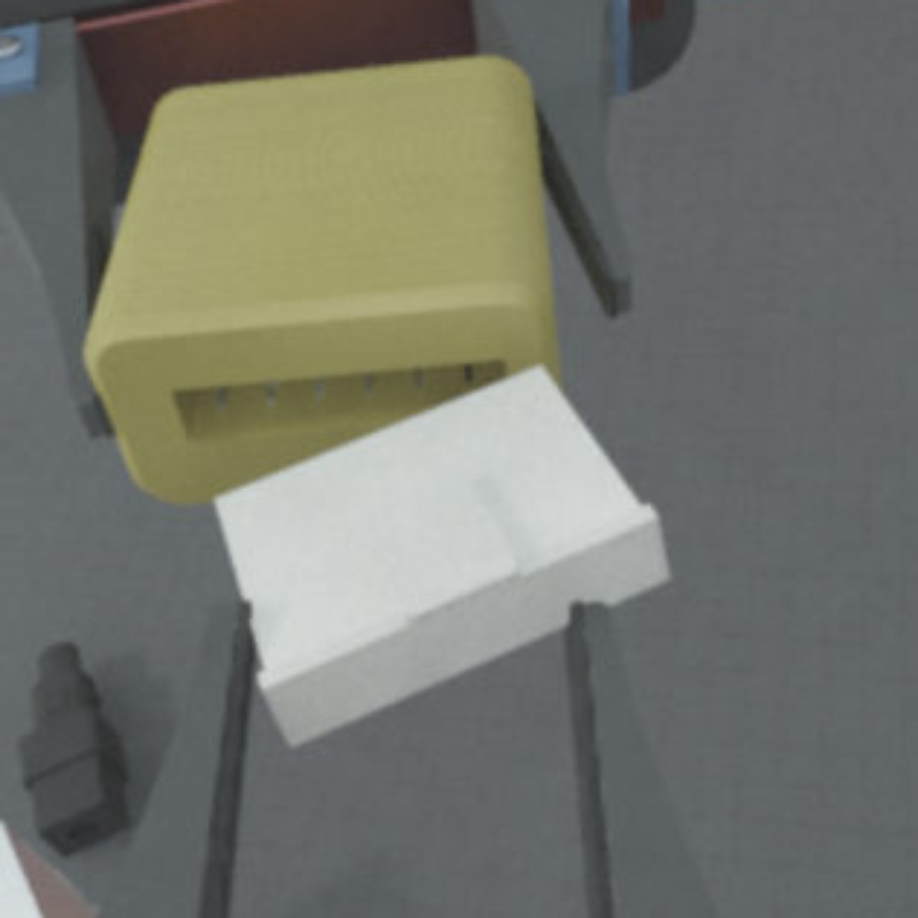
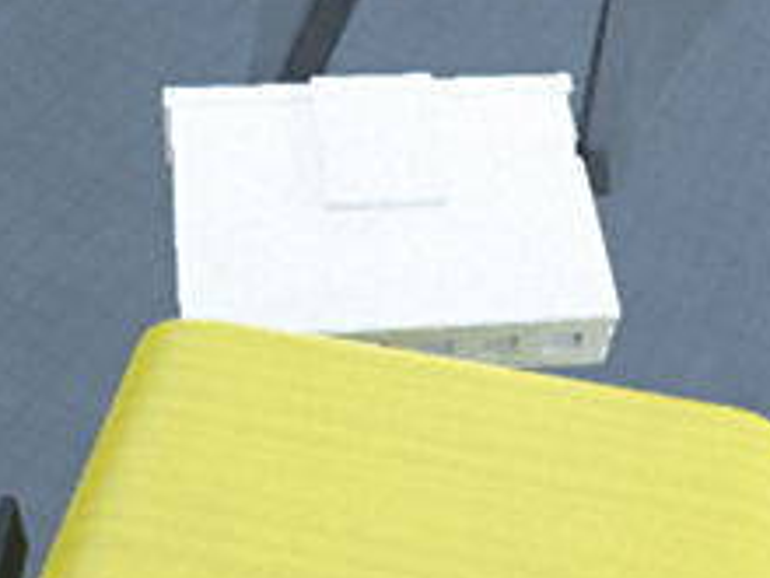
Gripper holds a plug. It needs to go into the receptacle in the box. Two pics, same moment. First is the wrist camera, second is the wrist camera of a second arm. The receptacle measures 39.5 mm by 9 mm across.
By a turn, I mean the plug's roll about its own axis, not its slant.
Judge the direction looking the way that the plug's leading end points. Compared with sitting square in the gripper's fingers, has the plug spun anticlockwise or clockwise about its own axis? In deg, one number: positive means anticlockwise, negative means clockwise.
15

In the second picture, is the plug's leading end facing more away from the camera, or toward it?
toward

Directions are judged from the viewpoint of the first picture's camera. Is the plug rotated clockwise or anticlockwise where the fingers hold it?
anticlockwise
